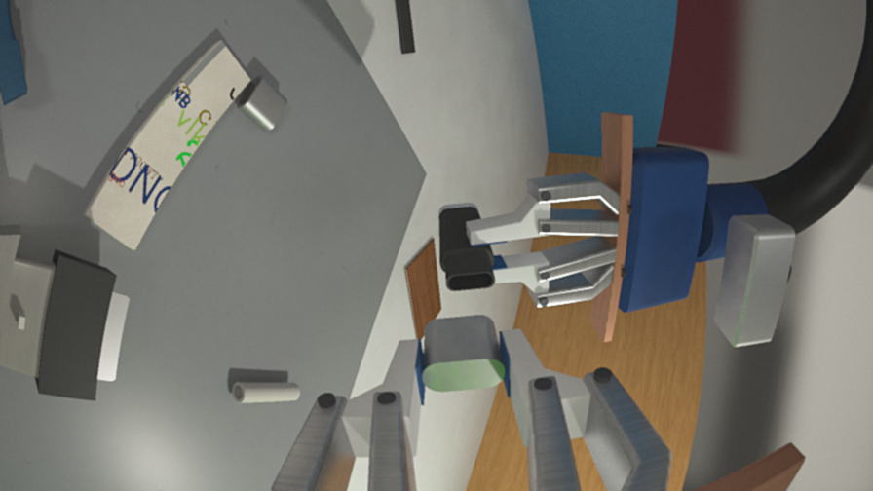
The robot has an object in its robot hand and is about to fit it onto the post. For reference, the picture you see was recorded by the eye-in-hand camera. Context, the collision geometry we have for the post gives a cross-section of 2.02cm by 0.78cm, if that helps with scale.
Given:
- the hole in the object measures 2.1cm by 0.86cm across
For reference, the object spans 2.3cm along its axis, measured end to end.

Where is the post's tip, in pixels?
(470, 281)
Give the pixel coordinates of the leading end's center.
(459, 330)
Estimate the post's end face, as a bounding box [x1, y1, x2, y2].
[445, 271, 495, 291]
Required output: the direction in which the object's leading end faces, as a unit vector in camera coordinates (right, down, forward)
[0.00, -0.40, 0.92]
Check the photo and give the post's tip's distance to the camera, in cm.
14.7 cm
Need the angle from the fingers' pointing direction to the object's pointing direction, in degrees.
9
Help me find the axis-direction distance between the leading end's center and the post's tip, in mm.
25
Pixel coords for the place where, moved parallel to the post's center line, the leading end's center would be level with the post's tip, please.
(456, 293)
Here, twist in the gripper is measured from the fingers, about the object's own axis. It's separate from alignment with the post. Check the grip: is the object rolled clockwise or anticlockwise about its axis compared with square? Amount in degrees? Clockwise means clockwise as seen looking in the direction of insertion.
0°
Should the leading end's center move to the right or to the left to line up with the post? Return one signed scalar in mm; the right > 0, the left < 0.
6
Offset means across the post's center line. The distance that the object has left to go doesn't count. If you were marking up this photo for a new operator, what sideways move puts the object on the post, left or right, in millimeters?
Right, 6 mm
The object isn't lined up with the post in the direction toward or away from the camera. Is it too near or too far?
Too far
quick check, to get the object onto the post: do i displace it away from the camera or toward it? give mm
toward the camera, 5 mm
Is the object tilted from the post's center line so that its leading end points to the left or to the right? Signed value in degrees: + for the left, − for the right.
0
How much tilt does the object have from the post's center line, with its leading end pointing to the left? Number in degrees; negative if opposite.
0
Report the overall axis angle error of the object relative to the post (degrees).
0
